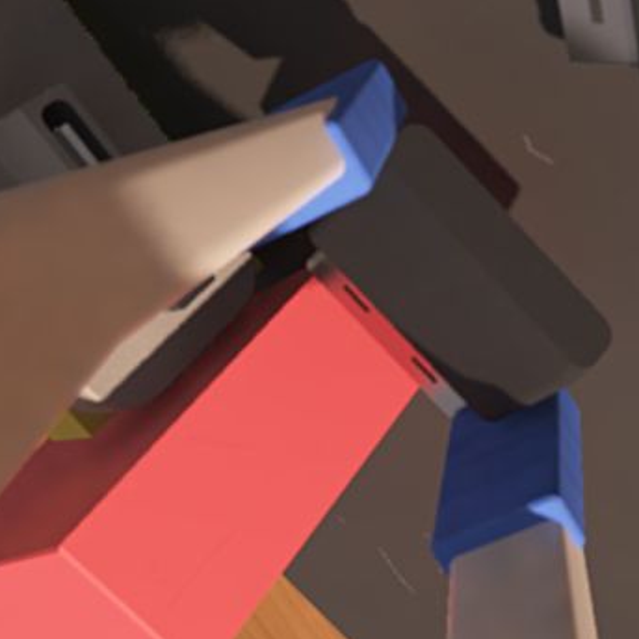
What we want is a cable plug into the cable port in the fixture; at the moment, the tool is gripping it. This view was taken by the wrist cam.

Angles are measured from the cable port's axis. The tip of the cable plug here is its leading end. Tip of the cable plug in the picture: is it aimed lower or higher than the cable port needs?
lower

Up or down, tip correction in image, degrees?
Up 16°

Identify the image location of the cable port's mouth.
(125, 199)

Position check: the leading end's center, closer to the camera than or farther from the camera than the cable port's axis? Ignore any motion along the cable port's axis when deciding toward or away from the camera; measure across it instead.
farther

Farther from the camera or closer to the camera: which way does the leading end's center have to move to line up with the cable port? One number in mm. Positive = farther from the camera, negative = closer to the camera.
-24.2

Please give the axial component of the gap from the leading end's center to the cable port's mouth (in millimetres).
23.0

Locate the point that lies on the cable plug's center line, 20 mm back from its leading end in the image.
(441, 292)

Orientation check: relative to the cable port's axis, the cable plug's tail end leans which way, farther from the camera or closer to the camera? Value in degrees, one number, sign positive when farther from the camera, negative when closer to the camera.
-15

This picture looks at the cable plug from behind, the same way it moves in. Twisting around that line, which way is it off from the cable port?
Clockwise.

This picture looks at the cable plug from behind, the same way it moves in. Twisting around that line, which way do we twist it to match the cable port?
Counterclockwise.

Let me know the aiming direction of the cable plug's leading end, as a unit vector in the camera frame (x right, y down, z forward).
[-0.49, 0.36, 0.79]
